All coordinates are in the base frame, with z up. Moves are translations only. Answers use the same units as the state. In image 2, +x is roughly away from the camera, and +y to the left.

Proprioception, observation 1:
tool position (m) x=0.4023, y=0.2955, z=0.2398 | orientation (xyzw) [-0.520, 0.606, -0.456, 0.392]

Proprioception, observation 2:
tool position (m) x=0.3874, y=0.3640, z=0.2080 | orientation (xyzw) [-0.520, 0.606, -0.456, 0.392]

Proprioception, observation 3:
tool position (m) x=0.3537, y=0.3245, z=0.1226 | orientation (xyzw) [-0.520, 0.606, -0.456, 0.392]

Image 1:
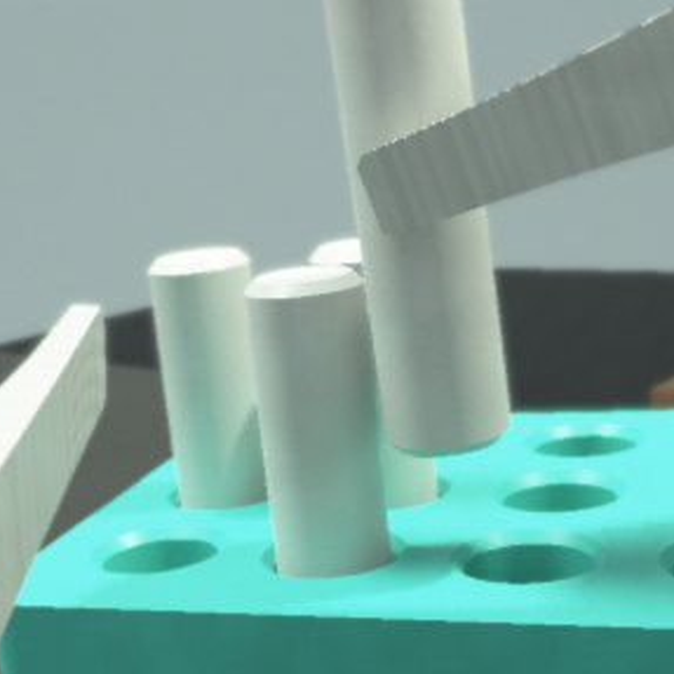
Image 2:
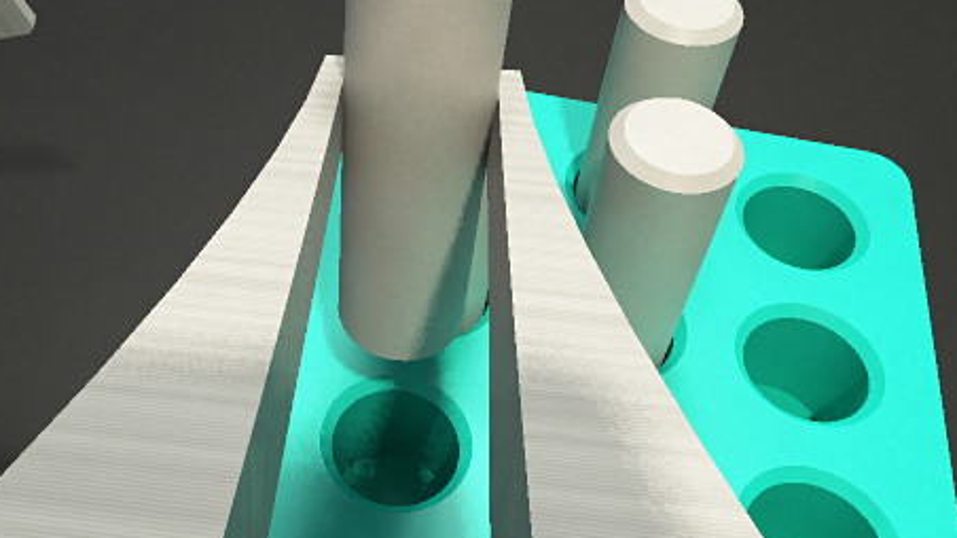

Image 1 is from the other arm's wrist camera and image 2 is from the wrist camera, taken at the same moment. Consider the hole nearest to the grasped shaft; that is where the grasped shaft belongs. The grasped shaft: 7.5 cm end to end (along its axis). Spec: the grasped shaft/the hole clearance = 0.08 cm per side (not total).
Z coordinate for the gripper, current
0.1226 m
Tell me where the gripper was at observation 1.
x=0.4023, y=0.2955, z=0.2398
